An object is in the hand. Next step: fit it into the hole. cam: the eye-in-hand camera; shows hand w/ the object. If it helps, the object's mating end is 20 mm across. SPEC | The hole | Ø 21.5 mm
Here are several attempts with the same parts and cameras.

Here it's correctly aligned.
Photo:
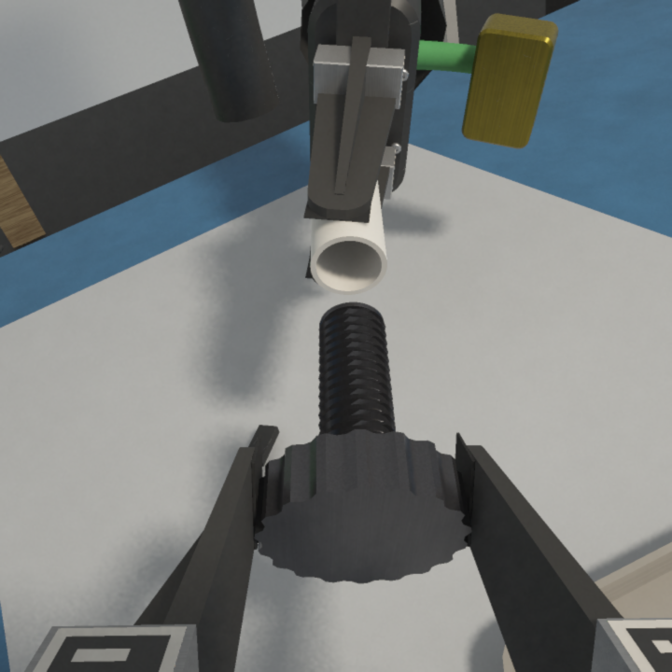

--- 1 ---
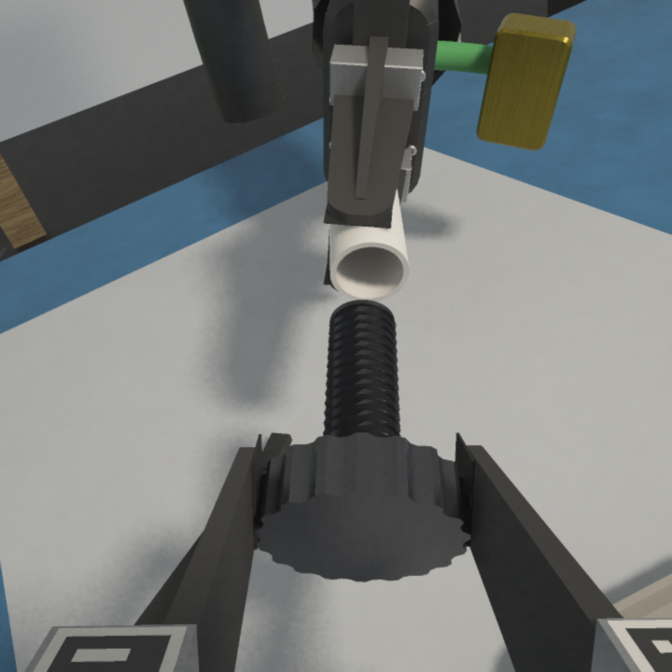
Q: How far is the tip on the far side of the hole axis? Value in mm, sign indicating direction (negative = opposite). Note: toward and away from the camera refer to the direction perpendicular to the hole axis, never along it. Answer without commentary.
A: 0.7

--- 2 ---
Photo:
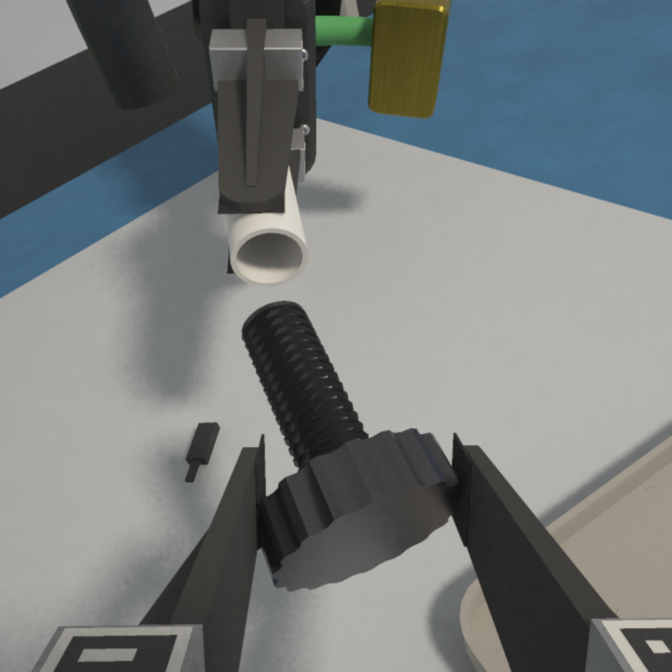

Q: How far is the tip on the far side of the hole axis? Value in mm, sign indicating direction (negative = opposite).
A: -3.1

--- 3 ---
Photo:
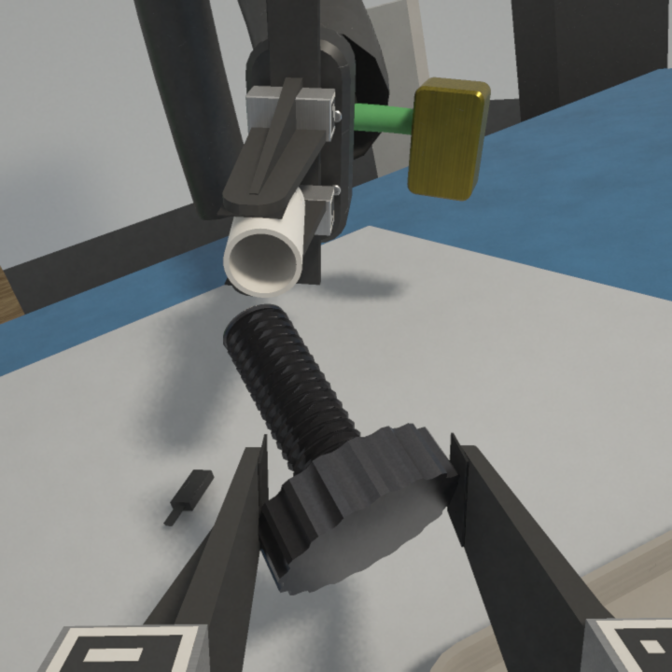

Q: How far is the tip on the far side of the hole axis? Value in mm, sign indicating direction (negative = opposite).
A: 4.2

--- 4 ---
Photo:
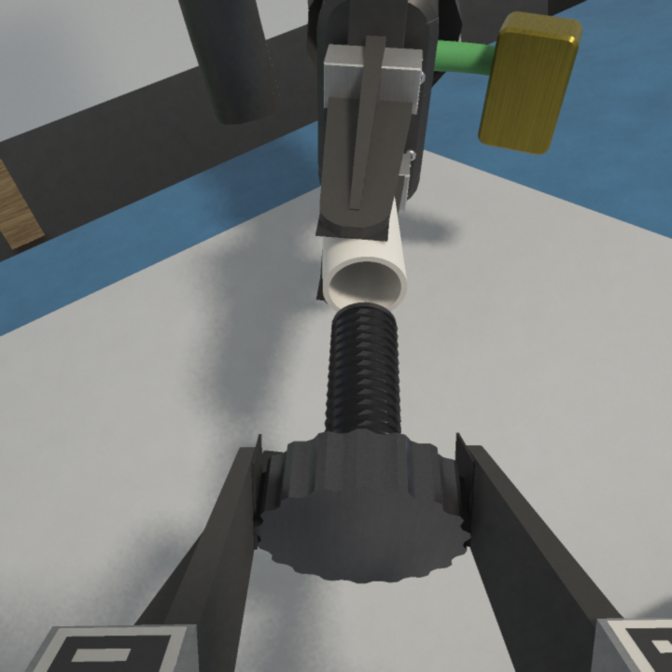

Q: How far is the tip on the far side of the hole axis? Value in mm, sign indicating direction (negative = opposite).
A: 7.6

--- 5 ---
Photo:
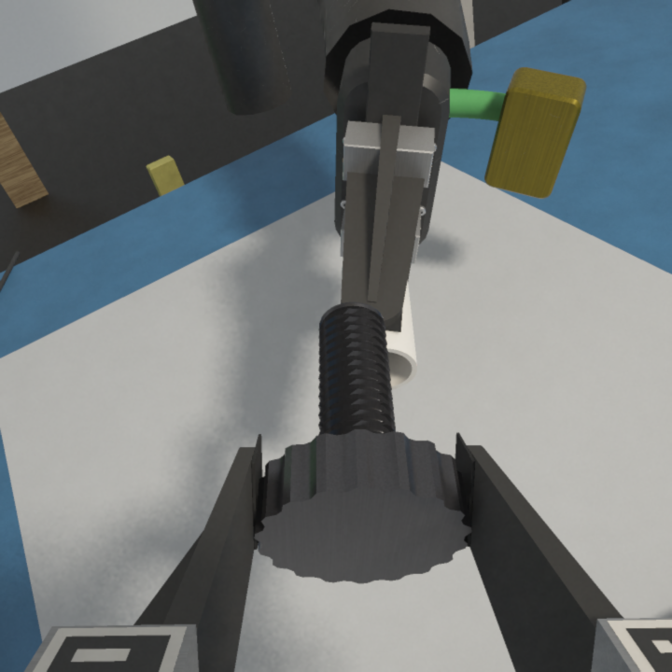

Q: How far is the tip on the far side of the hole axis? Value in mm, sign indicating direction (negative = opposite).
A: -29.7

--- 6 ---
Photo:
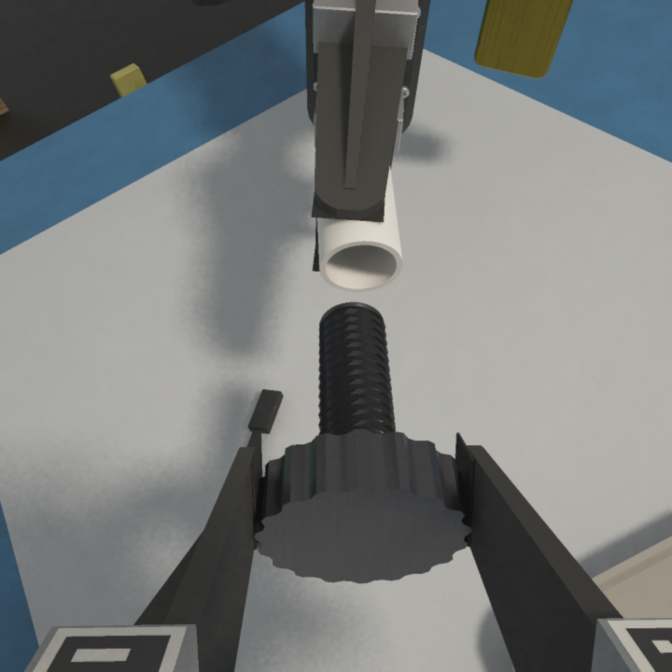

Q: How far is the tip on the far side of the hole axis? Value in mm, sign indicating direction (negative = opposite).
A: 6.6

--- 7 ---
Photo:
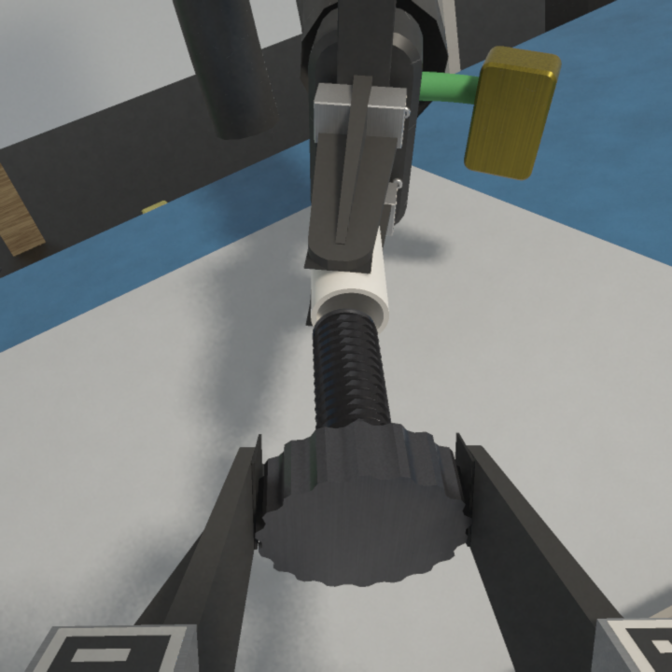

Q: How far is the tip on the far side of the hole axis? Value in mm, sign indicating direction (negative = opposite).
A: -4.9
